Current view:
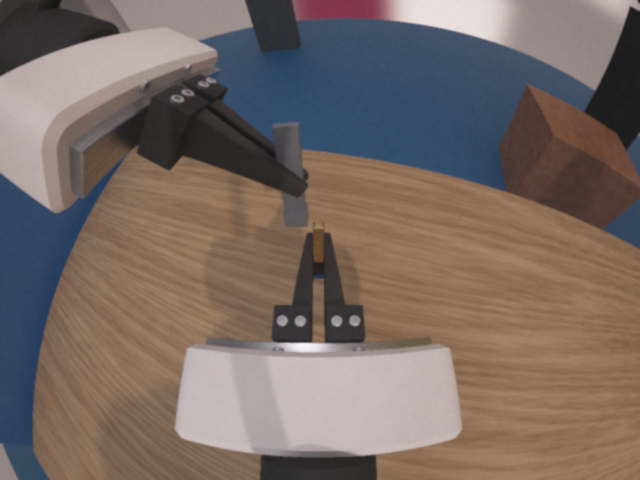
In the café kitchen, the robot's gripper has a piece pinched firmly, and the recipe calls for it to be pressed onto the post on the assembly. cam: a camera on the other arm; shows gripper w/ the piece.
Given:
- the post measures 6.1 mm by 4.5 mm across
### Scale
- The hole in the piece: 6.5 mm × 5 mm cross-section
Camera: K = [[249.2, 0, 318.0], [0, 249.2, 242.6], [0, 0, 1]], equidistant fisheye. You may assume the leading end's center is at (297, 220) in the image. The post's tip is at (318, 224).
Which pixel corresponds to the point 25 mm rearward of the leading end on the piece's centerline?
(291, 179)
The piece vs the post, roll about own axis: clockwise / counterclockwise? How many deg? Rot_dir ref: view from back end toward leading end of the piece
1 degree clockwise
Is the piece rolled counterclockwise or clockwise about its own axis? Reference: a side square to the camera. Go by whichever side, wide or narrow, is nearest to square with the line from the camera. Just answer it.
clockwise
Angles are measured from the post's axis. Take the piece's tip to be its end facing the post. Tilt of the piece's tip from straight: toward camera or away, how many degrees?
Toward, 13°
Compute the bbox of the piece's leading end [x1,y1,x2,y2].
[284, 214, 308, 227]
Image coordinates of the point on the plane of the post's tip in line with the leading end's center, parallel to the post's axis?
(297, 224)
